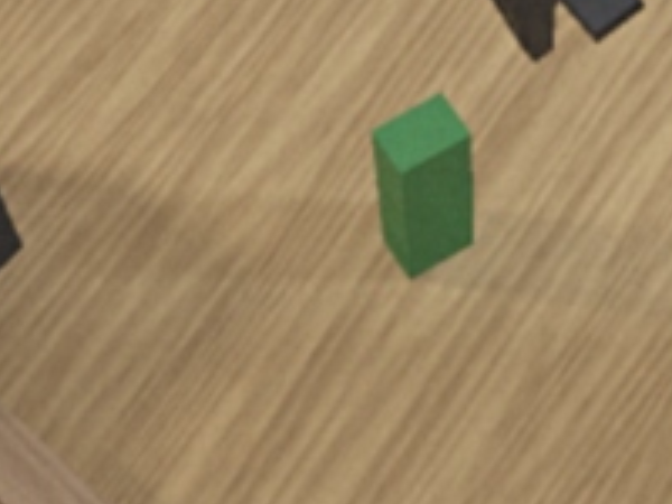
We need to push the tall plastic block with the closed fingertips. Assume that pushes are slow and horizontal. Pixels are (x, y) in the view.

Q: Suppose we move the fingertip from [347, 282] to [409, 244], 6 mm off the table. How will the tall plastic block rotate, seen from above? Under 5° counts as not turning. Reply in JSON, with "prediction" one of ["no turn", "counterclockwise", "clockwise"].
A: {"prediction": "no turn"}
